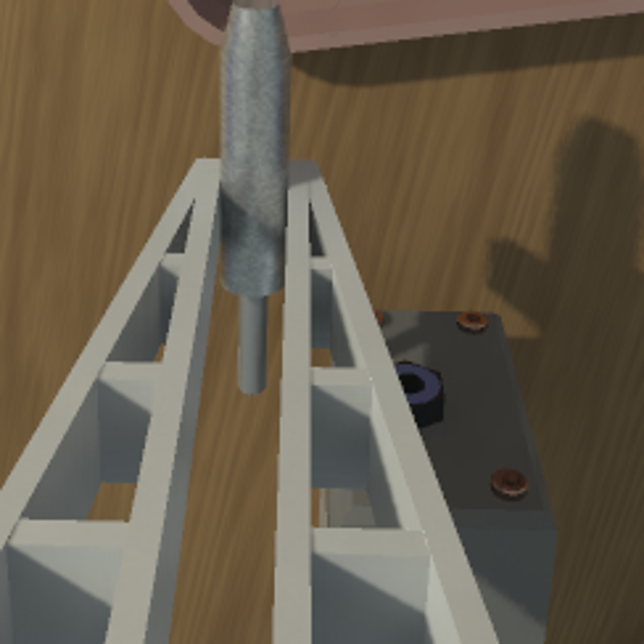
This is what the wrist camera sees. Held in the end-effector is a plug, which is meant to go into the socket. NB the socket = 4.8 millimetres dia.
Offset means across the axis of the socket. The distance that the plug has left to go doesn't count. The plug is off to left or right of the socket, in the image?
Left
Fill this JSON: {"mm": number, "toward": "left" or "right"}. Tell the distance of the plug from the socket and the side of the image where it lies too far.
{"mm": 22.2, "toward": "left"}
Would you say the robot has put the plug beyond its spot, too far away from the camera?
No
